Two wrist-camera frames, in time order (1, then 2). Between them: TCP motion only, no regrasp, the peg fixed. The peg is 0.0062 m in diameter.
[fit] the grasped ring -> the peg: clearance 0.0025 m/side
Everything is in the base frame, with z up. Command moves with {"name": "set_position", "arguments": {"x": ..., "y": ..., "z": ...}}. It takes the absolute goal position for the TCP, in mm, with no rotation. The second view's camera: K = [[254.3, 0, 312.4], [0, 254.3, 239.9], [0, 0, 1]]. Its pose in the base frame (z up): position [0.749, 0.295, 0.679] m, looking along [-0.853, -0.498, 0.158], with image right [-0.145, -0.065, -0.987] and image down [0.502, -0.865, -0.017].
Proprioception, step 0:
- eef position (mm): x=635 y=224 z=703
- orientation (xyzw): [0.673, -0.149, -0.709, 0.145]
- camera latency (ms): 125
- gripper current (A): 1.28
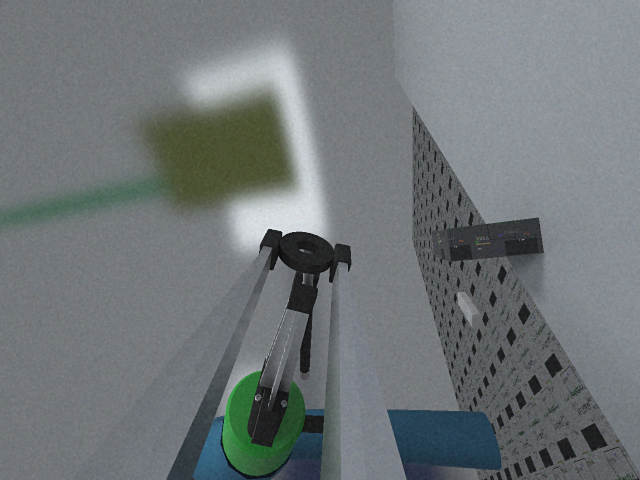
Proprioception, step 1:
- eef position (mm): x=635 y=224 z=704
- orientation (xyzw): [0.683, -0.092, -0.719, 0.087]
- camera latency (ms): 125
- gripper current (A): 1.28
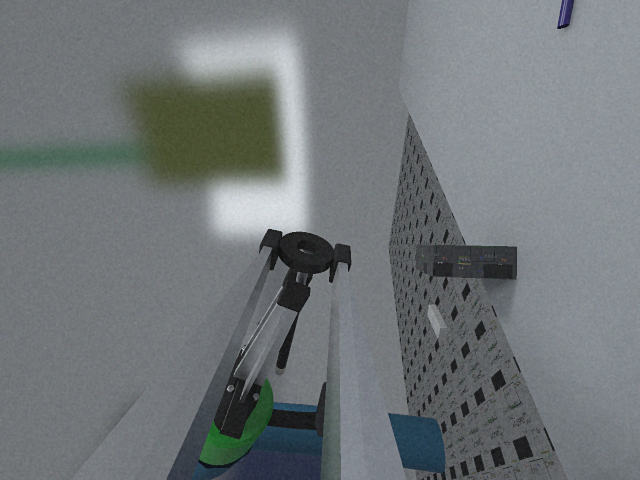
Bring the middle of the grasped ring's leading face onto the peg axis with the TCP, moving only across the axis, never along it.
{"name": "set_position", "arguments": {"x": 625, "y": 224, "z": 703}}
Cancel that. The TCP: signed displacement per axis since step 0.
x=0 y=0 z=1
